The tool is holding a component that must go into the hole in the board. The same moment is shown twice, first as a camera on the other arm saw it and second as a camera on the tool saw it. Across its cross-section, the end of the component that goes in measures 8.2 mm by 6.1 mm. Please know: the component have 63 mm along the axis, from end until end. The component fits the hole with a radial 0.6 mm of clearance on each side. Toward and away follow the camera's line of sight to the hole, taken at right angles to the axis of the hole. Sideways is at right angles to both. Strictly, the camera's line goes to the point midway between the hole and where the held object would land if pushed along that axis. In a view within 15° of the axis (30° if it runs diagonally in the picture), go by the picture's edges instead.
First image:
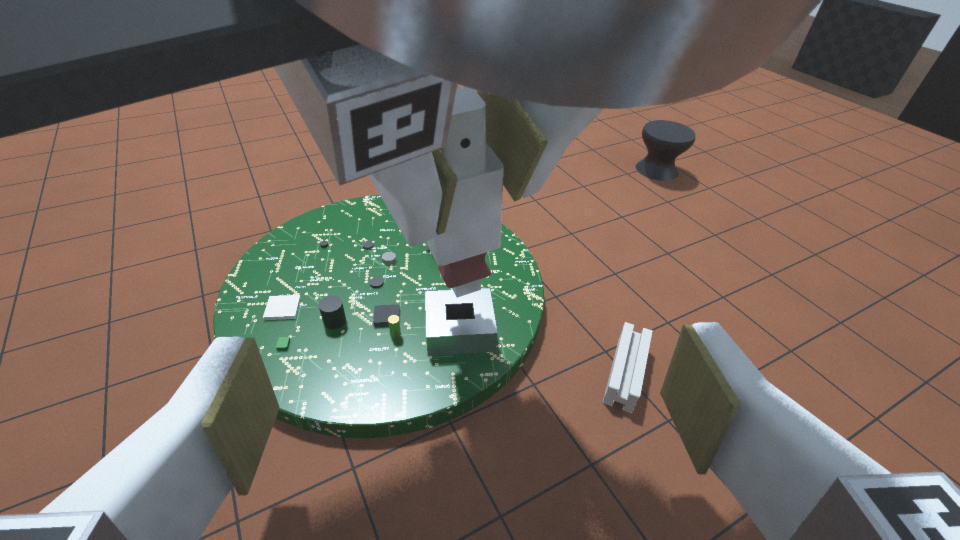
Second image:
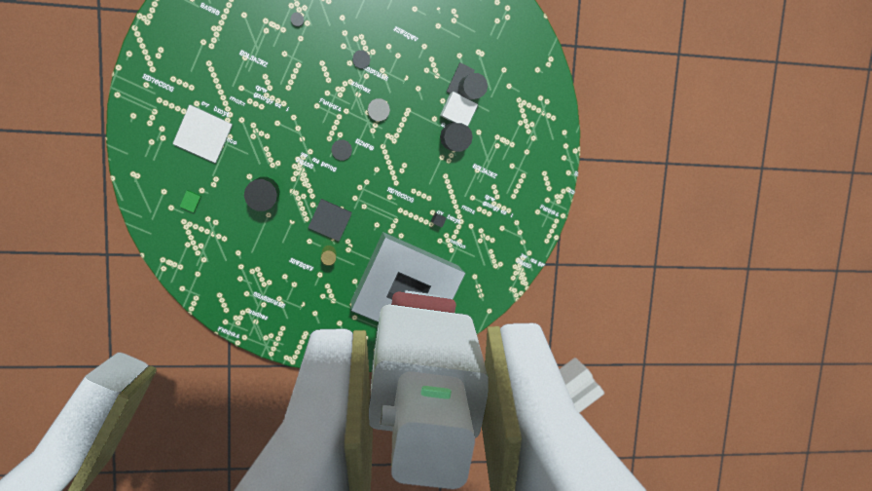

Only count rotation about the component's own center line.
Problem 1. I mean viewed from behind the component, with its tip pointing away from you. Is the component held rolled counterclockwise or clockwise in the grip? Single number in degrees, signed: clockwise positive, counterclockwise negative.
10
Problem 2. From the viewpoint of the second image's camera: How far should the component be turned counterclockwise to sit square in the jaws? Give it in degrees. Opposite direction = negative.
10
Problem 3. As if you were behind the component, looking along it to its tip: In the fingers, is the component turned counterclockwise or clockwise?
clockwise
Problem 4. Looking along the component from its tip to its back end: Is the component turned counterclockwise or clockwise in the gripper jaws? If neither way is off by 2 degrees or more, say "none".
counterclockwise
